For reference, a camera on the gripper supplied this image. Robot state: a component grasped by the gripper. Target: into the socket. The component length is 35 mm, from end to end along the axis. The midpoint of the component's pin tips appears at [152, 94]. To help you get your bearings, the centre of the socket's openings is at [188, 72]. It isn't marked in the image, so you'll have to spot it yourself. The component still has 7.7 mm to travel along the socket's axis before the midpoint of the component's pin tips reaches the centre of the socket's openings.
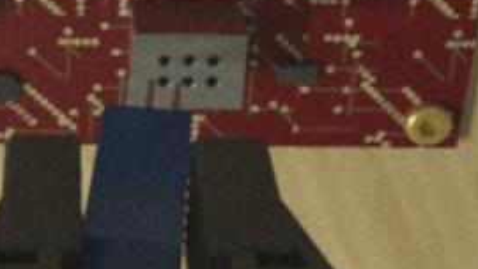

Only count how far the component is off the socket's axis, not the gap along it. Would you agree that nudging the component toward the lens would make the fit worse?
Yes
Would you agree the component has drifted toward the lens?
Yes
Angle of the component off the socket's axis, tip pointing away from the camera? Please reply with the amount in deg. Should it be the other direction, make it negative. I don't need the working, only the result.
-1
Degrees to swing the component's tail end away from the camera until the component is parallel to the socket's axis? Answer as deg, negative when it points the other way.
-1
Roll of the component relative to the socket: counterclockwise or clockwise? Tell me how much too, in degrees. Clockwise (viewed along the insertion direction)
0°
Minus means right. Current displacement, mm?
5.5 mm
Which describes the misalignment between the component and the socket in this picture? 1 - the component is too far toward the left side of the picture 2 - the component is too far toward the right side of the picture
1
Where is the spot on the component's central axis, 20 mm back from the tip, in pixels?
[140, 185]
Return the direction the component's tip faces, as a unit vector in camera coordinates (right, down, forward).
[0.16, -0.50, 0.85]
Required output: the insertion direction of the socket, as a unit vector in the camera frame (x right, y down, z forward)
[0.03, -0.47, 0.88]
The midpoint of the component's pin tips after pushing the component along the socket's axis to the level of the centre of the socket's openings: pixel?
[148, 65]
